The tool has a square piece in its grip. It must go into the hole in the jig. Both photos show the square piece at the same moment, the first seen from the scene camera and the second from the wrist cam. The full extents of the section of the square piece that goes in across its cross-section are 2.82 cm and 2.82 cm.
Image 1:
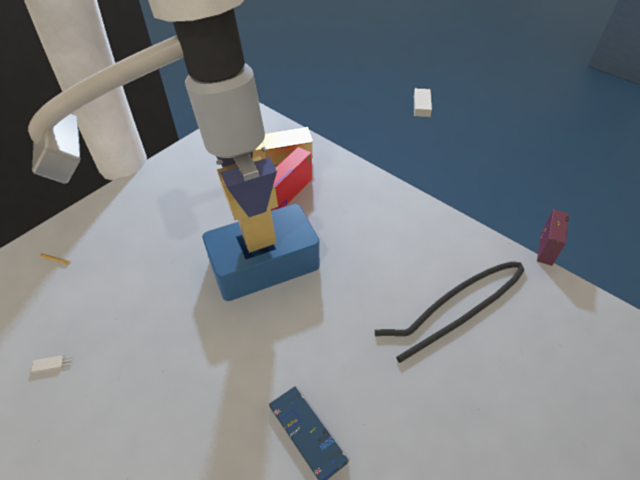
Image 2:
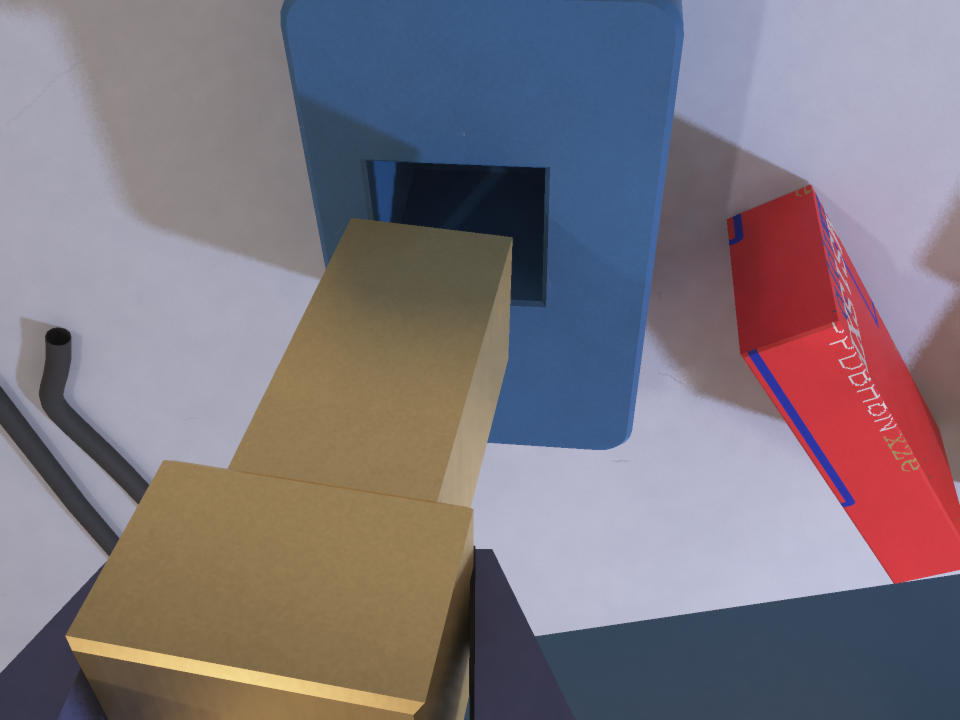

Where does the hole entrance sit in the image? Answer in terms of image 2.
(458, 237)

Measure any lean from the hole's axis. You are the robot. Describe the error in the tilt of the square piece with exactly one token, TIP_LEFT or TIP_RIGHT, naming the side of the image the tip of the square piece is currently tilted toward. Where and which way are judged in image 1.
TIP_RIGHT

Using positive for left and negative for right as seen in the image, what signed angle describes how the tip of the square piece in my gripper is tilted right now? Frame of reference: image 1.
-2°

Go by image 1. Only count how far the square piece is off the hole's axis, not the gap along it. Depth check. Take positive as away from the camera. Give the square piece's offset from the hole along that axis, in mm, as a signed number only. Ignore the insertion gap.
-2.6

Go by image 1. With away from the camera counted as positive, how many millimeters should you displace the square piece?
2.6 mm

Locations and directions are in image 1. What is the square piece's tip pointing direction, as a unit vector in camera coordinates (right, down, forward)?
[0.02, 0.56, 0.83]

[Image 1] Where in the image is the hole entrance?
(255, 242)

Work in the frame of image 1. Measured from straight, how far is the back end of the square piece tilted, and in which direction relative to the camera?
5°, toward the camera

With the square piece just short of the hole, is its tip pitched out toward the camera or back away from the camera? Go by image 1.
Back away from the camera

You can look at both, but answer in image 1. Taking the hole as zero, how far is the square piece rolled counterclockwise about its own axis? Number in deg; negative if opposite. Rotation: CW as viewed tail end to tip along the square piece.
-1

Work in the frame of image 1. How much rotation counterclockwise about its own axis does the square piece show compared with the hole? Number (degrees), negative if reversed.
-1

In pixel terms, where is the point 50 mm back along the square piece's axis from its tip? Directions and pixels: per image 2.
(355, 508)

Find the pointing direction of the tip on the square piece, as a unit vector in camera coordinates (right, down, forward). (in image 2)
[0.19, -0.68, 0.71]

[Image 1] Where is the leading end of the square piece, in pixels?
(258, 236)

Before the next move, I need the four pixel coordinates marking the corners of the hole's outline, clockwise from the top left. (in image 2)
(365, 163), (545, 170), (541, 304), (382, 295)

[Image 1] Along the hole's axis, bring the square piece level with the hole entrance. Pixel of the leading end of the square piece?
(259, 244)

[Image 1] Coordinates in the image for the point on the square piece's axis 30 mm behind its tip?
(254, 218)

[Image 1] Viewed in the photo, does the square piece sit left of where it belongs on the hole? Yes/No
No

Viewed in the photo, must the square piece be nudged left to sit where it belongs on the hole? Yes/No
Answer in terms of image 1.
Yes

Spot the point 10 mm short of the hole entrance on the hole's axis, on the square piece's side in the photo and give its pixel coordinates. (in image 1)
(254, 236)

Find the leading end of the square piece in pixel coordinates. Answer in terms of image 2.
(433, 291)

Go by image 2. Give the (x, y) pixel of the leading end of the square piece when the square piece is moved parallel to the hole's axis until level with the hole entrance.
(441, 249)

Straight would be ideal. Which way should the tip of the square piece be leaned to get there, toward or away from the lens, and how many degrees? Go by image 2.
Toward the lens, 2°
